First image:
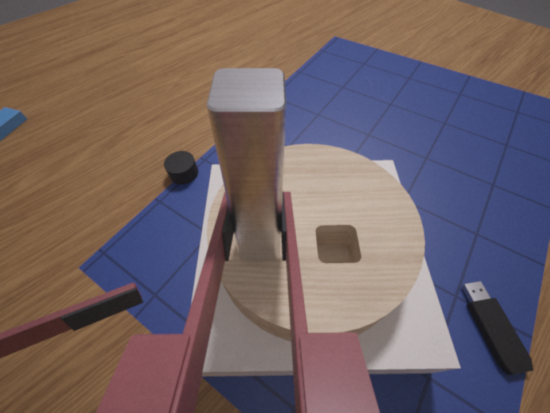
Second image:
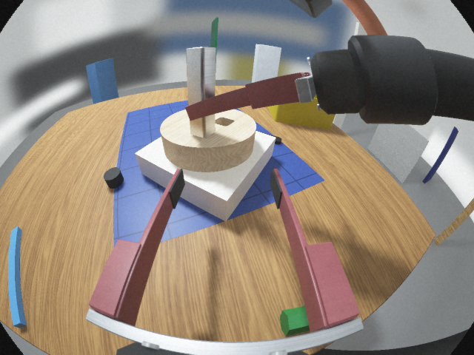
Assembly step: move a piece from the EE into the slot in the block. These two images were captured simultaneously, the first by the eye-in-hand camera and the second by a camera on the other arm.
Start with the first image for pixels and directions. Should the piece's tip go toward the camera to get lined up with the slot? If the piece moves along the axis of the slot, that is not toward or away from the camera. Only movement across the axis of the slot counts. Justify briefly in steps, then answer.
The first image: tip at [259, 242], slot at [337, 243]
The second image: tip at [203, 132], slot at [223, 121]
Let g be the gap along the axis, d the offset away from the first image's camera, and s the offset to the right in the first image
s ≈ -40.2 mm
In the first image it looks -13.6 mm out along the axis: 0.48 g + 0.85 d + 0.24 s = -13.6
In the second image it looks -12.4 mm out along the axis: 0.91 g + 0.26 d + 0.31 s = -12.4
Solving: g = 1.7 mm, d = -5.6 mm
So: No
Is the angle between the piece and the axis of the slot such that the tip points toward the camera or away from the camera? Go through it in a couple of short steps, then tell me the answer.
Tip at [259, 242]
50 mm back along its center line: [254, 177]
If it were straight, that would be at [250, 182]
The difference has a component of 4.8 px away from the camera
At about 2.12 px/mm, that's 4.8 / 2.12 = 2.3 mm
Its upper end leans asin(2.3 / 50) = 3° that way, so its tip points toward the camera
So: Toward
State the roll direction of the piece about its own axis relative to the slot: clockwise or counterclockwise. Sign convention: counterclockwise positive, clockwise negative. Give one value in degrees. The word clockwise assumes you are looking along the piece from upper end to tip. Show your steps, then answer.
Across its tip, its midline runs from [240, 243] to [278, 242]
Matched to the slot, that would run from [240, 243] to [278, 242]
So it's rolled about 0°
So: 0
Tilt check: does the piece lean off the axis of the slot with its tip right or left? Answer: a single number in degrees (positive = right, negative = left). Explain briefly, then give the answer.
Tip at [259, 242]
50 mm back along its center line: [254, 177]
If it were straight, that would be at [250, 182]
The difference has a component of 3.1 px right
At about 2.63 px/mm, that's 3.1 / 2.63 = 1.2 mm
Its upper end leans asin(1.2 / 50) = 1° that way, so its tip points left
So: -1
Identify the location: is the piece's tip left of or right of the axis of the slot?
Left
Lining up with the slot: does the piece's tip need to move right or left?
Right
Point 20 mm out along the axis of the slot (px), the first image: [344, 223]
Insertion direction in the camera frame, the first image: [0.02, 0.56, 0.83]
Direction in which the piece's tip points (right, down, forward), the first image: [-0.01, 0.59, 0.81]
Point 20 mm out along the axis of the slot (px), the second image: [224, 106]
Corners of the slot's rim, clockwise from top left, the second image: [211, 122], [220, 116], [235, 120], [226, 126]
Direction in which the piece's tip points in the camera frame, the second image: [-0.05, 0.77, 0.64]
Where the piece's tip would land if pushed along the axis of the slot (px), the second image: [203, 134]
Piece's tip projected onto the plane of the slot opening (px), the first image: [260, 244]
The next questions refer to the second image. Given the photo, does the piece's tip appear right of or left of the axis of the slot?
Left
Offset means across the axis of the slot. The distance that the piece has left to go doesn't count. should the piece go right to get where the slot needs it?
yes
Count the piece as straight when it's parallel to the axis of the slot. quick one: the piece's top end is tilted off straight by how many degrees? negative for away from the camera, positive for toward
-3°
